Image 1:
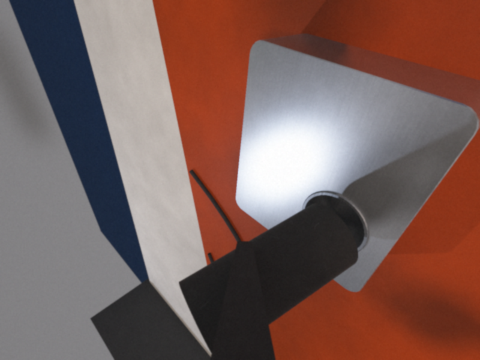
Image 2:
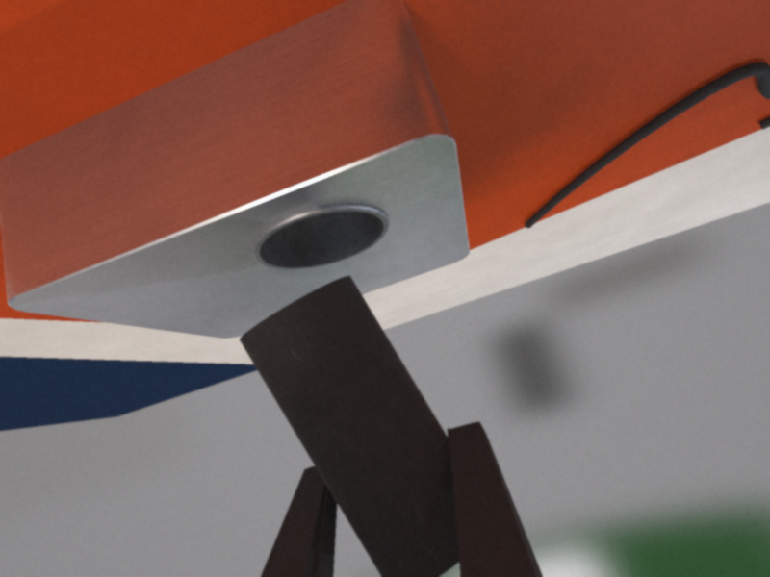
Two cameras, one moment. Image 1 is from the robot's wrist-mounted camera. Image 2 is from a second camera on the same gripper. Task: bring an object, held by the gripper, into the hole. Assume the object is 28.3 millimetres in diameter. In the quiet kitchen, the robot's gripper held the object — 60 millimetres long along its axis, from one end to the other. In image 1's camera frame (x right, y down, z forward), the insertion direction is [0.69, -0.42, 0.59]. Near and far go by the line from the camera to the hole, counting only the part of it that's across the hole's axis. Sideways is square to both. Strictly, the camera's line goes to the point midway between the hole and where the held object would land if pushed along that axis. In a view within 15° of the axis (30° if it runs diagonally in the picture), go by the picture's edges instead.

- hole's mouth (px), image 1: (331, 223)
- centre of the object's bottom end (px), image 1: (330, 234)
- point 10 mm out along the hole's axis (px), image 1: (320, 235)
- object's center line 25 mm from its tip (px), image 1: (280, 266)
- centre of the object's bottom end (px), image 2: (296, 307)
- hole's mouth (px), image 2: (323, 242)
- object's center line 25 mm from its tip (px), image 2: (353, 402)
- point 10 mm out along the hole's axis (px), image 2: (333, 280)
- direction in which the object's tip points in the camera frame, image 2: [-0.52, -0.86, 0.01]
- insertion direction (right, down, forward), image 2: [-0.28, -0.93, 0.23]
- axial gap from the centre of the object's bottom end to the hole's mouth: 15 mm
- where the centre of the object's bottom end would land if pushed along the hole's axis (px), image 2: (282, 249)
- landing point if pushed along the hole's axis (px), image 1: (347, 216)

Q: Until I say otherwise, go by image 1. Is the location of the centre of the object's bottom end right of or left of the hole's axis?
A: right

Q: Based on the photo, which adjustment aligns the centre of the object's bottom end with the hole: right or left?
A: left

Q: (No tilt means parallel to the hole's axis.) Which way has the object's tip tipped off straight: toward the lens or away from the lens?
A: Toward the lens, by 15.7°.

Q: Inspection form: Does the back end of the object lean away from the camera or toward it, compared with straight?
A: The back end leans 15.7° away from the camera.

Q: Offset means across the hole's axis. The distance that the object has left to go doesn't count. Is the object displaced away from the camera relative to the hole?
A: No

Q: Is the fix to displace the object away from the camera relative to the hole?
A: Yes

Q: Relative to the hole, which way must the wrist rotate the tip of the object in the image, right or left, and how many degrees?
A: Left, 11.1 degrees

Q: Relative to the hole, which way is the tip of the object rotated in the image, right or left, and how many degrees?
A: Right, 11.1 degrees

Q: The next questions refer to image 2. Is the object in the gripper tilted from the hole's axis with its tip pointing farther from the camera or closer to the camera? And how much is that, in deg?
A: 10.1 degrees closer

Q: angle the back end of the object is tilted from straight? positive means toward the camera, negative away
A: -10.1°
